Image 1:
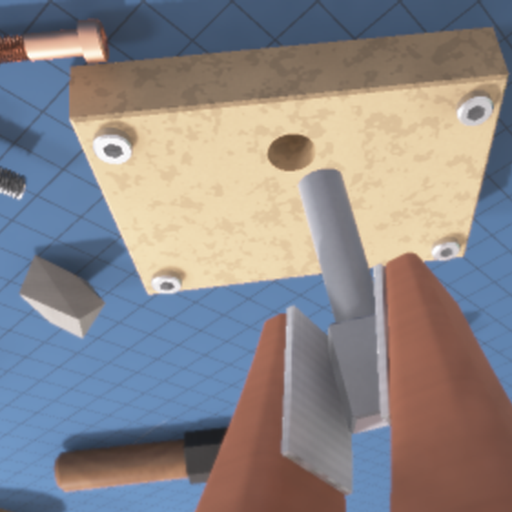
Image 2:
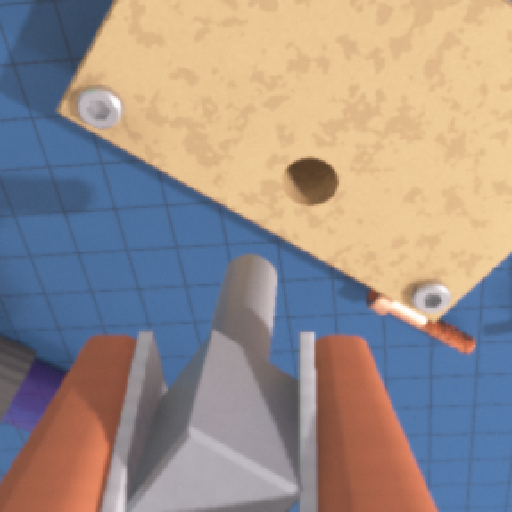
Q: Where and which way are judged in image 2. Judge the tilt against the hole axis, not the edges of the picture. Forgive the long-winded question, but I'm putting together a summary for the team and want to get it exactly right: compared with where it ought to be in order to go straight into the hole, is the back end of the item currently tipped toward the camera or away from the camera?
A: Toward
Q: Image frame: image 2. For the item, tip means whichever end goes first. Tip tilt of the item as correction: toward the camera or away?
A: As correction, the tip should be tilted 13° toward the camera.
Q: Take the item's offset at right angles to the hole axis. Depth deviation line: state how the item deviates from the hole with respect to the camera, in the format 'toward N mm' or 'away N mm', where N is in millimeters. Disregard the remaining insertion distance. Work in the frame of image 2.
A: away 7 mm
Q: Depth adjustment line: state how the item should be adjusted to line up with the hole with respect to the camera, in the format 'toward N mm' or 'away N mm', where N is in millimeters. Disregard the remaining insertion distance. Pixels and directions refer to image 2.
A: toward 7 mm
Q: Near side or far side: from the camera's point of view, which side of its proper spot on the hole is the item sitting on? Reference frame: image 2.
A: Far side
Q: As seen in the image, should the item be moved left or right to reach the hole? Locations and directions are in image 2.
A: Right
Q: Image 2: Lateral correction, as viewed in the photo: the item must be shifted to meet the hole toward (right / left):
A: Right
